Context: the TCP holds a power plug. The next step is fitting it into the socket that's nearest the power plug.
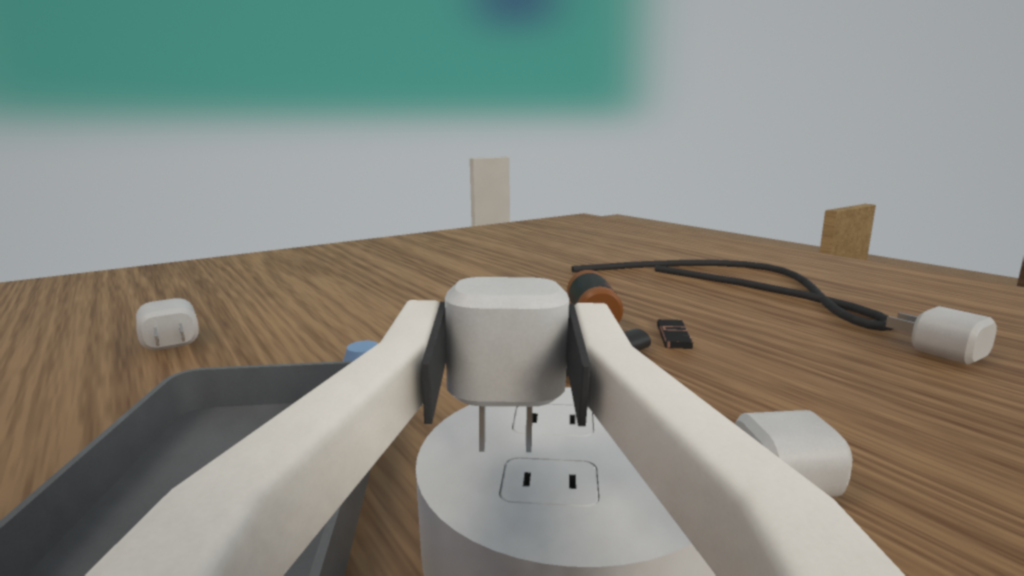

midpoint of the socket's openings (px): (549, 480)
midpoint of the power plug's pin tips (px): (505, 447)
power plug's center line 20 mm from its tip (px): (506, 379)
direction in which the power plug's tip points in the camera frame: [-0.01, 0.97, 0.25]
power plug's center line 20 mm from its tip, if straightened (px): (504, 380)
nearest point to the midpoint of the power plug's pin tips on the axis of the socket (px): (550, 448)
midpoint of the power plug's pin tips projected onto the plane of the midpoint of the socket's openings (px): (505, 478)
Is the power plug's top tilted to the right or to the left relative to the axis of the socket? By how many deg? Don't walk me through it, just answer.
1 degree right
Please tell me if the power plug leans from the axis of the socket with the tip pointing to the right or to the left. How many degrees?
1 degree left
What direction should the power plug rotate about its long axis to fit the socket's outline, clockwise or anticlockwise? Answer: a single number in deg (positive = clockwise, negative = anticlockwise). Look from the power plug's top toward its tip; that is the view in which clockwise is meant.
6
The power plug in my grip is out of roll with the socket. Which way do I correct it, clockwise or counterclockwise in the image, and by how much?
Clockwise, by 6°.
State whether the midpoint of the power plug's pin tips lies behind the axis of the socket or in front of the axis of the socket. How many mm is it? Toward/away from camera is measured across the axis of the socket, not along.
0.7 mm behind
